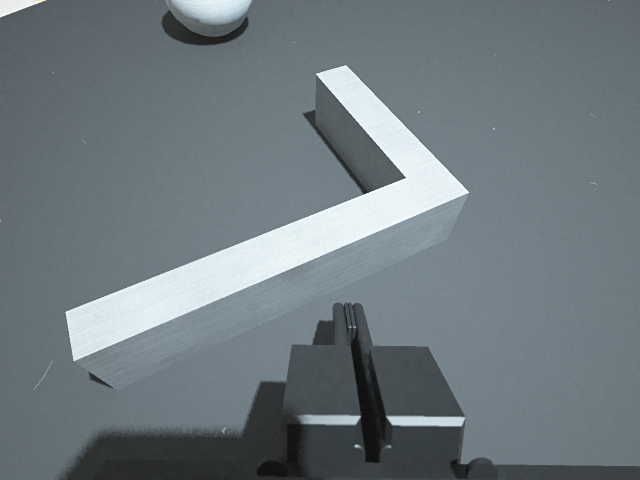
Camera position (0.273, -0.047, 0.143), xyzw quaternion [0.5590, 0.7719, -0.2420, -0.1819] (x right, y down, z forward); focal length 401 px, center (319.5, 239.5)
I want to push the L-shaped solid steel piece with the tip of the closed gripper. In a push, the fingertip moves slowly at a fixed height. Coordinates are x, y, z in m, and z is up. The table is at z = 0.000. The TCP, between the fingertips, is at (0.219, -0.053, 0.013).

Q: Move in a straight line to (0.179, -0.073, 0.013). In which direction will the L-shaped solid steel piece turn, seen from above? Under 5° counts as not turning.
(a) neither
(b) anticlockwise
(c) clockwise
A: a
